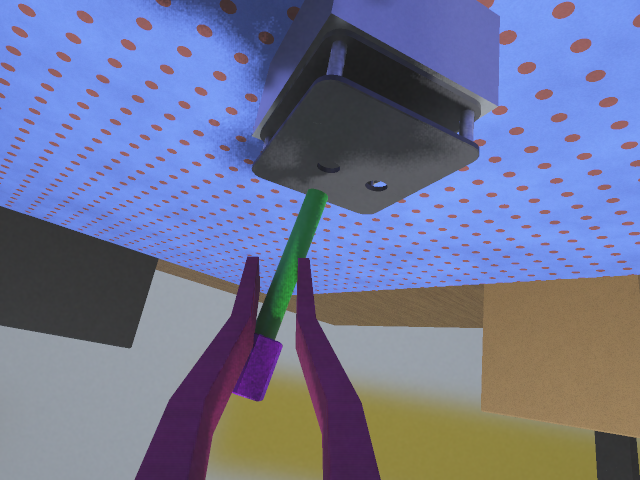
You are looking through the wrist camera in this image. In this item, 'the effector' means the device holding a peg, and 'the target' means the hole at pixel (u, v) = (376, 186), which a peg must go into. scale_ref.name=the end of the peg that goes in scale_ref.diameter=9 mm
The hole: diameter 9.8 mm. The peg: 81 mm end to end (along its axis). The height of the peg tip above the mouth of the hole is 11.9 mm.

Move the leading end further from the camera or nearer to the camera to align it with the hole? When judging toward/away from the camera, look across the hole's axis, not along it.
further
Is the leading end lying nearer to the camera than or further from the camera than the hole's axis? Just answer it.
nearer
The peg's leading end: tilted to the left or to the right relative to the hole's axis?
right
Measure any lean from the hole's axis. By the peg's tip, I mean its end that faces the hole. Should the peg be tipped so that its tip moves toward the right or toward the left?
Its tip should move toward the left.
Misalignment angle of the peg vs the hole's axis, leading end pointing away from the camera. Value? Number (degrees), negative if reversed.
-1
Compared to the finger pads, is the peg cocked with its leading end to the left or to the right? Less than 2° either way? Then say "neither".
right
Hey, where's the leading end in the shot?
[317, 194]
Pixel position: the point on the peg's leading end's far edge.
[317, 199]
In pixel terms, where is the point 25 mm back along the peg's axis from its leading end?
[296, 249]
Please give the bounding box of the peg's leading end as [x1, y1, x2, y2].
[307, 188, 328, 200]
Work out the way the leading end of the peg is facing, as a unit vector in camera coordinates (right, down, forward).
[0.33, -0.89, 0.31]
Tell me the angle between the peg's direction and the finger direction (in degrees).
37
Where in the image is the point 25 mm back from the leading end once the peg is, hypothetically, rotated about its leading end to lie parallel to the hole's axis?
[307, 251]
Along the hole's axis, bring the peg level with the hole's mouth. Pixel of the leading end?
[322, 169]
